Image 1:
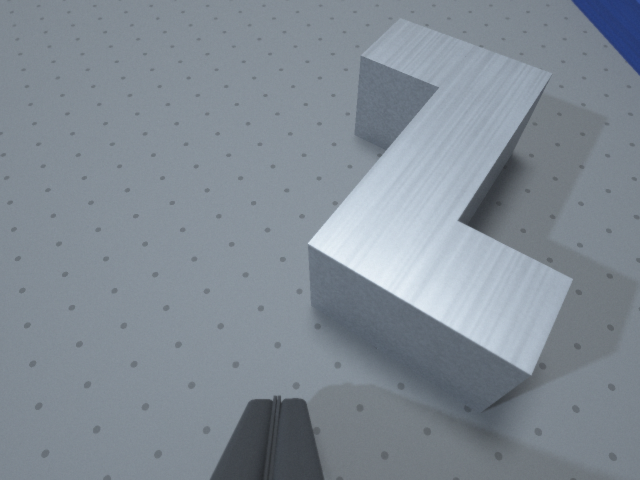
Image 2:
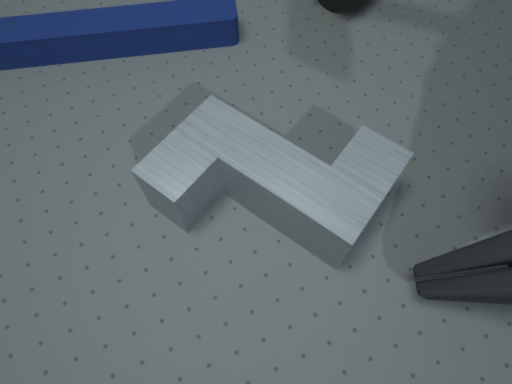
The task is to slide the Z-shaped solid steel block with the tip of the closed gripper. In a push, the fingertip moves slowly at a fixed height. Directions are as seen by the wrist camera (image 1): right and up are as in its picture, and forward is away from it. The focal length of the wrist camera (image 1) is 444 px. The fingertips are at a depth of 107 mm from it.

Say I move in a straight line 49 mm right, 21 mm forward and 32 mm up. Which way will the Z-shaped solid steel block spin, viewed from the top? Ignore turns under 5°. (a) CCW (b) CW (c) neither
a

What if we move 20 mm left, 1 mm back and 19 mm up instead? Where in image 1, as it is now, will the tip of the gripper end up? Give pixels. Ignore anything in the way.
[194, 334]
